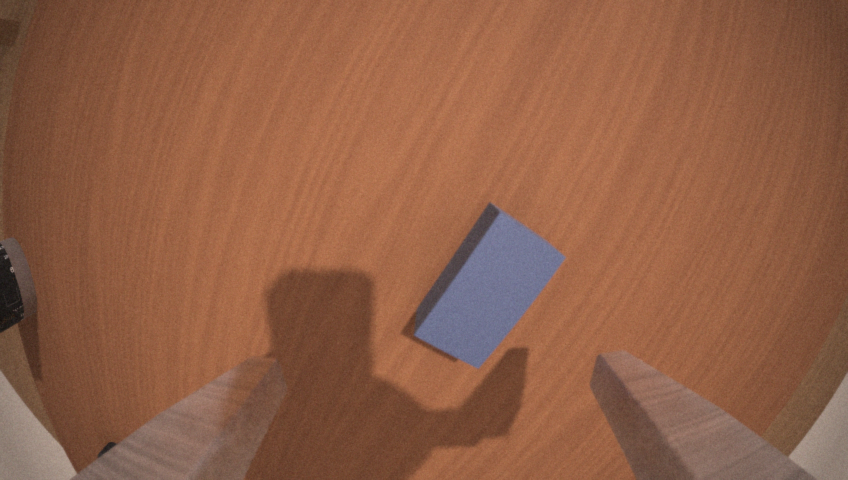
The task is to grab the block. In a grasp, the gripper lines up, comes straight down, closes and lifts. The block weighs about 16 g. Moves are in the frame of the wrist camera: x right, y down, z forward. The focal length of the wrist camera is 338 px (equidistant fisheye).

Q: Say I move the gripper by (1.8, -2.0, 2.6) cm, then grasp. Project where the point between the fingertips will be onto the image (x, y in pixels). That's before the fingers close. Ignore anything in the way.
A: (493, 286)

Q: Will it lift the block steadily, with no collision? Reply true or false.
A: true

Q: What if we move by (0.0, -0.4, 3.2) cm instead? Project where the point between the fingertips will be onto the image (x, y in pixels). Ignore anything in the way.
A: (434, 331)

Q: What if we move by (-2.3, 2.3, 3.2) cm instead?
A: (366, 403)

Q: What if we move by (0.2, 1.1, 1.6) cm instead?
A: (443, 394)

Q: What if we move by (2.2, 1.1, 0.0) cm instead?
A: (522, 416)

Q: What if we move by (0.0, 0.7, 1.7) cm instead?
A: (435, 382)

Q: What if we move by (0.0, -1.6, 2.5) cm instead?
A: (435, 298)

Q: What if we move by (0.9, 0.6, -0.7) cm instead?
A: (477, 415)
